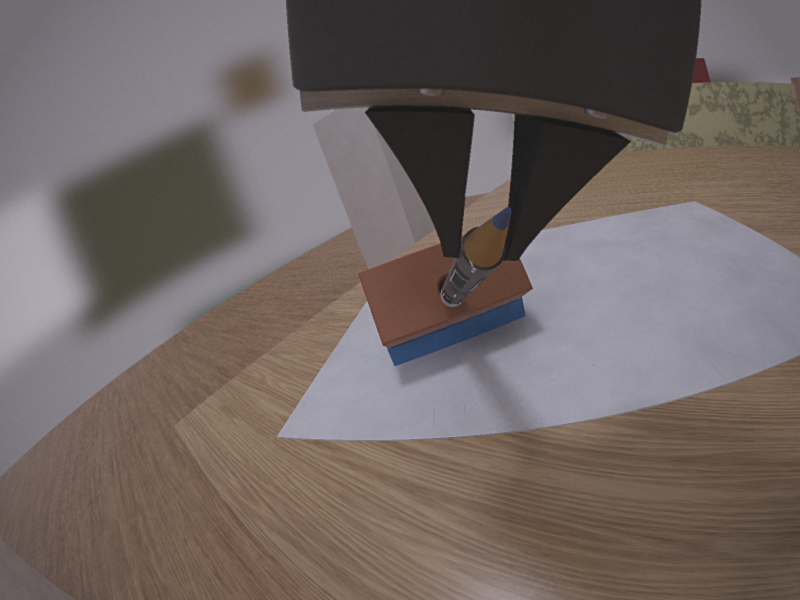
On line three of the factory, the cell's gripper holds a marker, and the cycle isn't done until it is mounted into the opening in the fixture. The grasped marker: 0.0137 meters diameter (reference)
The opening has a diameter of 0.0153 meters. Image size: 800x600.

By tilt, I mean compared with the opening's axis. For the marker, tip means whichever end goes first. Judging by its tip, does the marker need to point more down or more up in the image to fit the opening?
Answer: down
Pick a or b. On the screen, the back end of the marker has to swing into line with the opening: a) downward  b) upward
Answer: b
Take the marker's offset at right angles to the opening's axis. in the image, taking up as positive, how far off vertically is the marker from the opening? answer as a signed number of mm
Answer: -6 mm
